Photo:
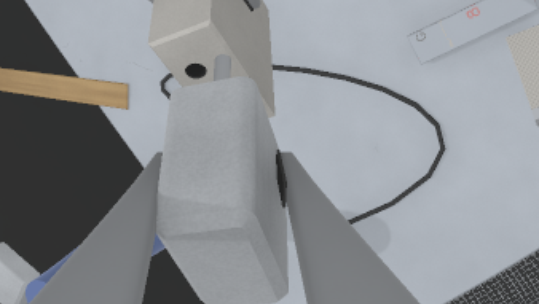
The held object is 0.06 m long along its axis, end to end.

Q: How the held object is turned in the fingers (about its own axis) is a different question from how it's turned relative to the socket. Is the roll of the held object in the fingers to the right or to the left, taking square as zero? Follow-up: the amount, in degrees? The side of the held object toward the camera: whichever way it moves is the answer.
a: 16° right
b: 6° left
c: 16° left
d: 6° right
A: c
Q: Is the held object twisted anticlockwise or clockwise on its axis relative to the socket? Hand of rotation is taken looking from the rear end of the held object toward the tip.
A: Clockwise
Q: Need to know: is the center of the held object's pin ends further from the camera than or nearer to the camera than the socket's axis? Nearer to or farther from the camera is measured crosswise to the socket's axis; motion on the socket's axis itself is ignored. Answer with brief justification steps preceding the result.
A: Tip at (232, 84), socket at (211, 92)
Gap along the axis ≈ 3.4 mm
Pushed straight in, it lands at (232, 75)
Its miss has a component of 16.6 px nearer to the camera
Scale that way ≈ 2.44 px/mm
Offset = 16.6 / 2.44 = 6.8 mm
Answer: Nearer
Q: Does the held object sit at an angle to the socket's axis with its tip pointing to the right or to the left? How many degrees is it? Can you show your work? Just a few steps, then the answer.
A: Tip at (232, 84)
50 mm back along its center line: (226, 236)
If it were straight, that would be at (232, 242)
The difference has a component of 6.2 px to the left
At about 4.41 px/mm, that's 6.2 / 4.41 = 1.4 mm
Its rear end leans asin(1.4 / 50) = 2° that way, so its tip points to the right
Answer: 2° right
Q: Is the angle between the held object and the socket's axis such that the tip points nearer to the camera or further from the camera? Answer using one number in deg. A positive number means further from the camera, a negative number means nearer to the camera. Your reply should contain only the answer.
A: +3
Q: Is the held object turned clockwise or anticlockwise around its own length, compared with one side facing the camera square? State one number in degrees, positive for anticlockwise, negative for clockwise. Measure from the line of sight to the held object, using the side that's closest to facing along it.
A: +17
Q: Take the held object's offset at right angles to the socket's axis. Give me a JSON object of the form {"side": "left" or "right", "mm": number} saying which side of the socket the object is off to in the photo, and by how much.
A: {"side": "right", "mm": 5.9}
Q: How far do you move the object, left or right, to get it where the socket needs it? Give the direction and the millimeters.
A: 5.9 mm left
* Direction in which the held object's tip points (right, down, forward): [0.03, -0.72, 0.70]
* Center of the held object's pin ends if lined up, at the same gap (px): (211, 100)
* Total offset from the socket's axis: 9.0 mm
